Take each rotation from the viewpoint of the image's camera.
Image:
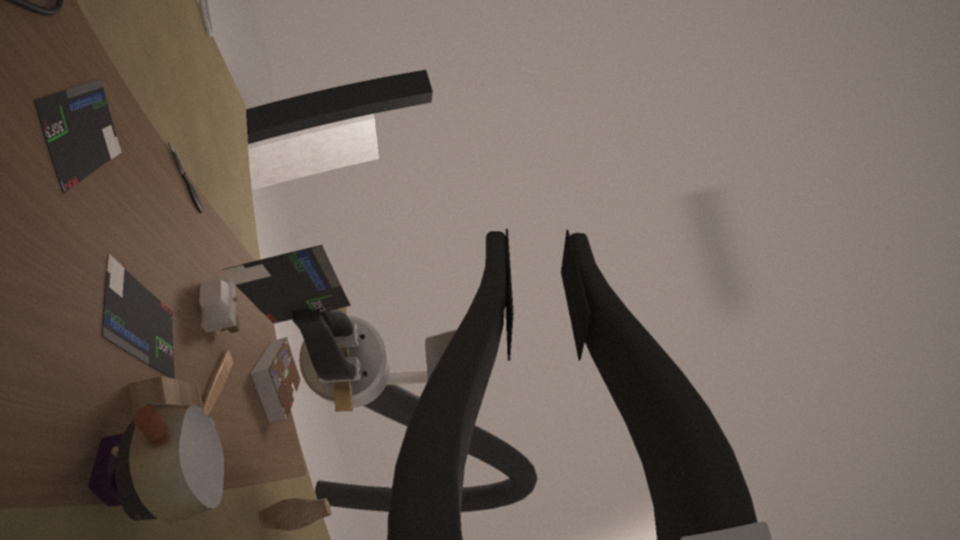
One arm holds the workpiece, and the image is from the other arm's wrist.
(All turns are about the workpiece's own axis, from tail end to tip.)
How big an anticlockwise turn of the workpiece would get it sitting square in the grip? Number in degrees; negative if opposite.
-9
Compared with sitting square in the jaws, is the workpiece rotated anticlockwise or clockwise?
Anticlockwise
